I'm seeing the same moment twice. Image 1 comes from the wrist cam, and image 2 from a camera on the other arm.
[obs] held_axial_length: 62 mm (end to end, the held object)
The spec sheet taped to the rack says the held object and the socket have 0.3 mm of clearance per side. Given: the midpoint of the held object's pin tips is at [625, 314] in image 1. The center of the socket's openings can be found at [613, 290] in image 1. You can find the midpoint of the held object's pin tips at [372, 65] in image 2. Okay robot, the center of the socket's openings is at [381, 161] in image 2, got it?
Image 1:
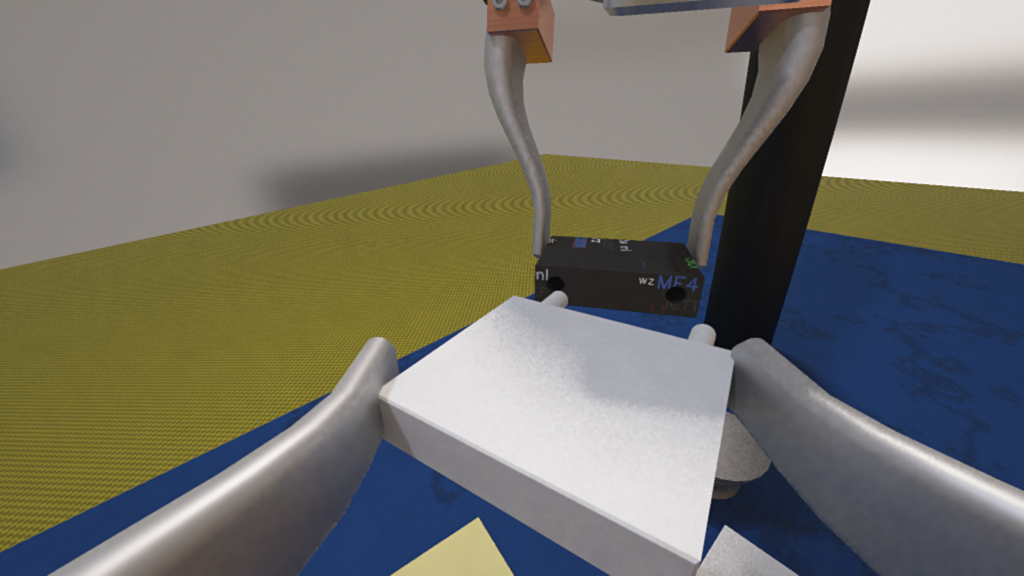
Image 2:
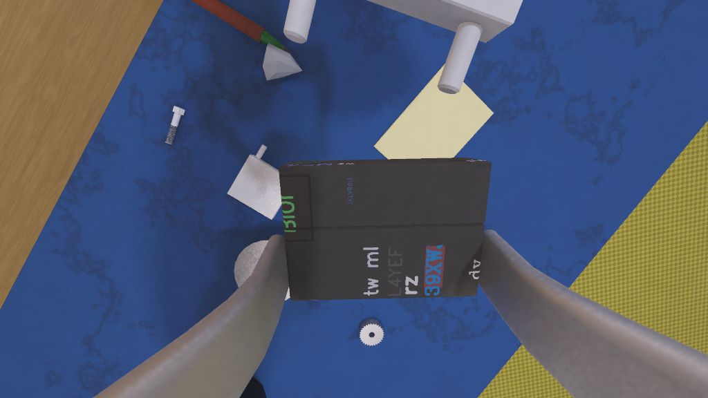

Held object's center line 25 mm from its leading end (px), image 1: [591, 359]
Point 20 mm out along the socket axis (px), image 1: [613, 317]
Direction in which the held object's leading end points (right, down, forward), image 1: [0.55, -0.36, 0.76]
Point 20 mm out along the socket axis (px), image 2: [382, 81]
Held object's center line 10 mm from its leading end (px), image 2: [386, 20]
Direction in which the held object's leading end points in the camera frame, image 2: [-0.29, 0.93, 0.22]
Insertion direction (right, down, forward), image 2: [0.02, 0.97, 0.25]
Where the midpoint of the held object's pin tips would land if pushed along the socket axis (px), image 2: [372, 162]
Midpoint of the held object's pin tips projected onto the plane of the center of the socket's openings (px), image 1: [623, 282]
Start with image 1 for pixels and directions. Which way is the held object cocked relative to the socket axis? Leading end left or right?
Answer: Right
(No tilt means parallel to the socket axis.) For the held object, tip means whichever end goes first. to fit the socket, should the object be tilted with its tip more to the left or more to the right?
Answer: left
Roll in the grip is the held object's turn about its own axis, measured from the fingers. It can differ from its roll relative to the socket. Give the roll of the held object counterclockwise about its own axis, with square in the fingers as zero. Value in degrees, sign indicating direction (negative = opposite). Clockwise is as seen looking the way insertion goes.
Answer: 1
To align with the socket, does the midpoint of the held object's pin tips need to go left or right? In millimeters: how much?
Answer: 3.1 mm left
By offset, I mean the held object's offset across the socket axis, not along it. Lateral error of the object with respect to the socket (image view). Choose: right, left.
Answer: Right
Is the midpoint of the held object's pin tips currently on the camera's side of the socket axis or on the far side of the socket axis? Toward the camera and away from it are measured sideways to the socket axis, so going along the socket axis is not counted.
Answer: Camera's side
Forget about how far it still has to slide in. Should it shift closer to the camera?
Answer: No
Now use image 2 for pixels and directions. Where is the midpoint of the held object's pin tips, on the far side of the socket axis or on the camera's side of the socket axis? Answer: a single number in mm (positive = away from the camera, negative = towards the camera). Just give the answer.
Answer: -3.2
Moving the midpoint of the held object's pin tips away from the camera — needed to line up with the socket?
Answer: Yes
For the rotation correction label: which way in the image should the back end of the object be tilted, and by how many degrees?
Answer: Left, 18°
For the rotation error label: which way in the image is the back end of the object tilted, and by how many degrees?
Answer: Right, 18°
